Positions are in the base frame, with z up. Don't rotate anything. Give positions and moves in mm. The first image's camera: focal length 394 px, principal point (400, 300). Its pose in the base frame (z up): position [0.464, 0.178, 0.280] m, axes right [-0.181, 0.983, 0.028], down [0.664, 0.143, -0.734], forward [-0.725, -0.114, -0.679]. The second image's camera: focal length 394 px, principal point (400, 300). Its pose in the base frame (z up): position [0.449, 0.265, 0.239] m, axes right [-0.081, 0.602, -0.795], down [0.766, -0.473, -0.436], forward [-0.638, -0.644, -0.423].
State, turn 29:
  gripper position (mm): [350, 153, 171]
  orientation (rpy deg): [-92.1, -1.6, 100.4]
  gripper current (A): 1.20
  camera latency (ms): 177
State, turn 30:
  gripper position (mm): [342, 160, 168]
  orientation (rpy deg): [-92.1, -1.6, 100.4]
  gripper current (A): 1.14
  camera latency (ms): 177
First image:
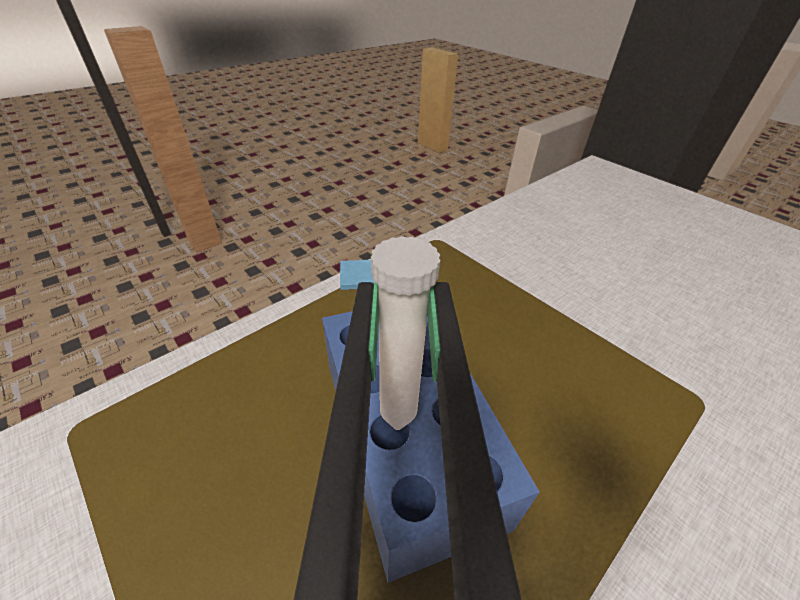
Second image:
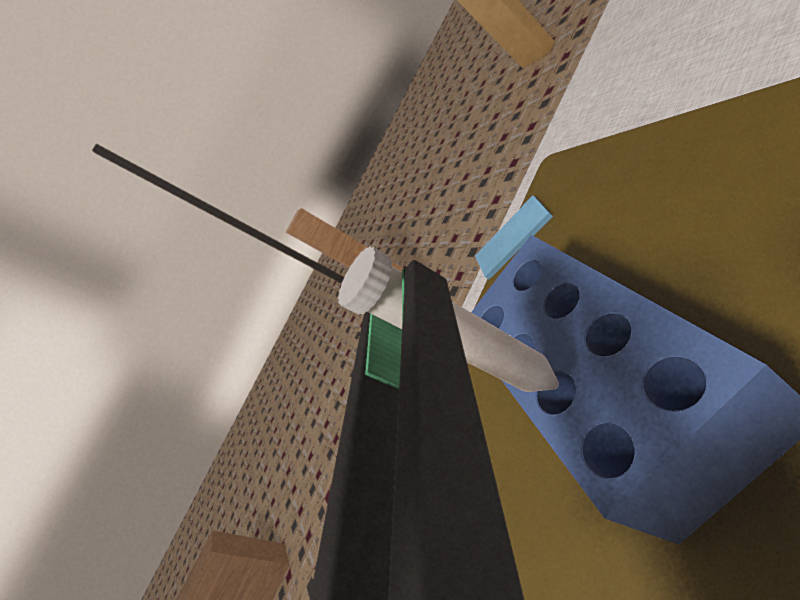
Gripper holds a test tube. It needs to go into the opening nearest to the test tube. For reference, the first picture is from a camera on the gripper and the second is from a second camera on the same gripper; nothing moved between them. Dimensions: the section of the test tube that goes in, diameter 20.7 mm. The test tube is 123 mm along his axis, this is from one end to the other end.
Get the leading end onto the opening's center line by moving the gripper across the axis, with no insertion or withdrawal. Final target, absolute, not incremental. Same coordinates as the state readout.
[342, 155, 168]

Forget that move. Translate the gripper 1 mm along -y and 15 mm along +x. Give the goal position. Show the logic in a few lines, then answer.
Now at [342, 160, 168]
Move by [15, -1, 0]
x: 342 + 15 = 357
y: 160 - 1 = 159
z: 168 + 0 = 168
Answer: [357, 159, 168]

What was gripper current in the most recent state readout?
1.14 A

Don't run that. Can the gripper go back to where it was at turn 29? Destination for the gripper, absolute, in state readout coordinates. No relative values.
[350, 153, 171]
